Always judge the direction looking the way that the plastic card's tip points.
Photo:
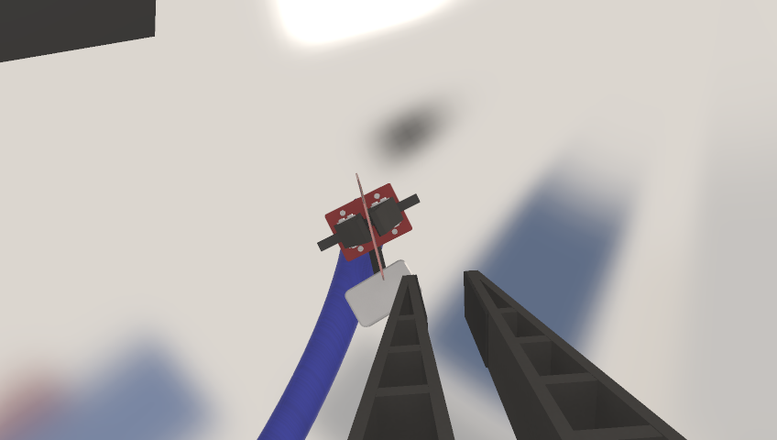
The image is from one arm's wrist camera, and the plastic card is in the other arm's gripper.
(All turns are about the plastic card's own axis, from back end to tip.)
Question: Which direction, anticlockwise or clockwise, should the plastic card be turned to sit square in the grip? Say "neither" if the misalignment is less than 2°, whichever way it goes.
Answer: clockwise
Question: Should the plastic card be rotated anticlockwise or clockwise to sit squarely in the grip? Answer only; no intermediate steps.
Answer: clockwise
